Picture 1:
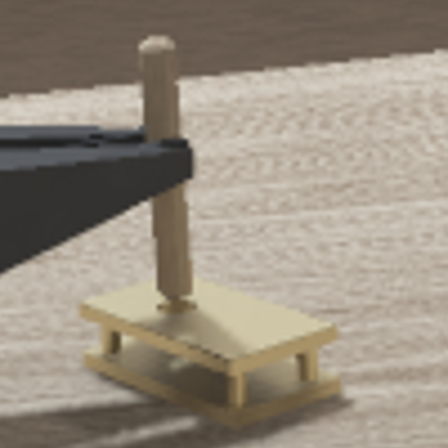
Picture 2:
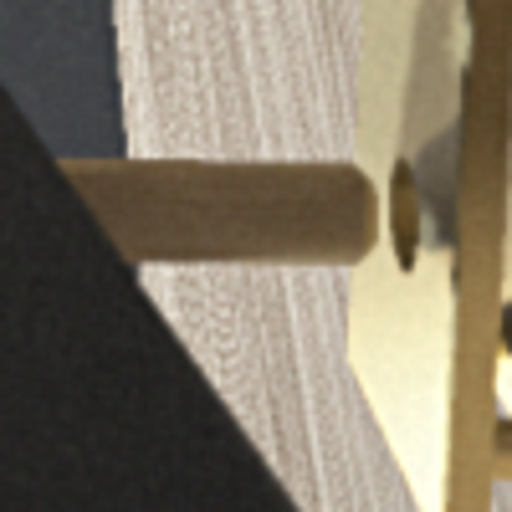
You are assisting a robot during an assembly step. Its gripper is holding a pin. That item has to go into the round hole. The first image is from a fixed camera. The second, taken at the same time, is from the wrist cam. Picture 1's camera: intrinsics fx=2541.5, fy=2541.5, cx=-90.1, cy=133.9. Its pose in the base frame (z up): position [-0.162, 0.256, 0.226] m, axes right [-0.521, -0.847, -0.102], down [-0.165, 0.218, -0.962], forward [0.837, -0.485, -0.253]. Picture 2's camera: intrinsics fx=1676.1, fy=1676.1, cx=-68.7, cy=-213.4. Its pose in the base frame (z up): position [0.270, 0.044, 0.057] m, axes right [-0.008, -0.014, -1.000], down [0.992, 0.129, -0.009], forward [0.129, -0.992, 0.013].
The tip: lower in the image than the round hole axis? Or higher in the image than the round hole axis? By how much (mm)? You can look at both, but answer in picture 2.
0 mm
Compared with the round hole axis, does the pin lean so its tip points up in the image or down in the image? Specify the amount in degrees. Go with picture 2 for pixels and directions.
0°
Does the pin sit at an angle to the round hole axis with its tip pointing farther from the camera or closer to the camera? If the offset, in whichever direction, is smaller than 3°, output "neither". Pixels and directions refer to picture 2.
neither
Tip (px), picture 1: x=176, y=296
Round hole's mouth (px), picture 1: x=176, y=306
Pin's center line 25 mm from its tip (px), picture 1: x=168, y=200
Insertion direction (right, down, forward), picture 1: [0.10, 0.96, 0.25]
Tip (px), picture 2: x=371, y=214
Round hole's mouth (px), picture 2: x=403, y=215
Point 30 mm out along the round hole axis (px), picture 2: x=62, y=210
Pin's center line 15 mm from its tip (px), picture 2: x=201, y=211
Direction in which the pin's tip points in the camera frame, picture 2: [1.00, 0.01, -0.01]
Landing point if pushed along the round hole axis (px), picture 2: x=403, y=214
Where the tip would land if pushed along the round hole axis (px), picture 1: x=177, y=306
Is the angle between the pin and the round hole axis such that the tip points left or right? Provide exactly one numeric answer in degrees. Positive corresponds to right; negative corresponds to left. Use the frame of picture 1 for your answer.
0
